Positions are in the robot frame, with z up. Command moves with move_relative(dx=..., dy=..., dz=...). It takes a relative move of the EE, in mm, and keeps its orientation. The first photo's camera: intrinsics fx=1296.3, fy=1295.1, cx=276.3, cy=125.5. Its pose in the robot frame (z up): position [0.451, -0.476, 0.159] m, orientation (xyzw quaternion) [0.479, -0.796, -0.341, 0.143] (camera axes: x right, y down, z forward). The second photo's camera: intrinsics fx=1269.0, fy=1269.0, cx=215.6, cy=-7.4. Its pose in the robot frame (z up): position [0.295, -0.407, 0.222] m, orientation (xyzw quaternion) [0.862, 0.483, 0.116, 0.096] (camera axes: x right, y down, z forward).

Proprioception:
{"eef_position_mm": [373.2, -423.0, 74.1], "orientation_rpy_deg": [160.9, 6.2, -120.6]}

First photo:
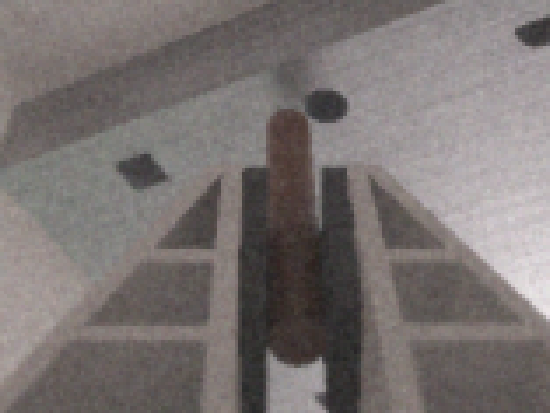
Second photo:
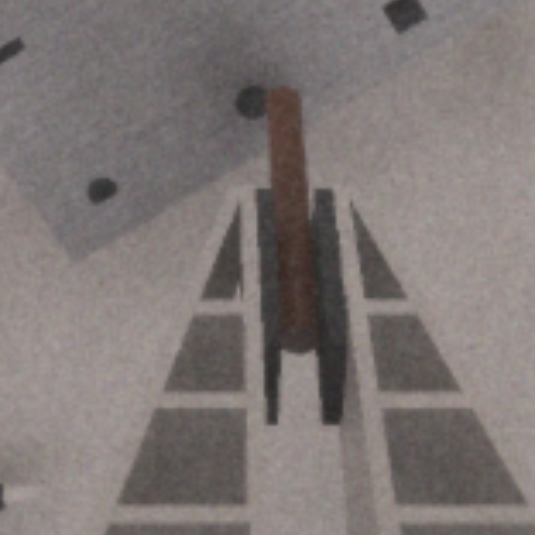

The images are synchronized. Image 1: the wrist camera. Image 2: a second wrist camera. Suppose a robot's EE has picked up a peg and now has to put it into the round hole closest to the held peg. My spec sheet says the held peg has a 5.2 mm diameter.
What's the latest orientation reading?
[160.9, 6.2, -120.6]
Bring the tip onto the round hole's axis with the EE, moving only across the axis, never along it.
move_relative(dx=-0.9, dy=-4.3, dz=0.0)
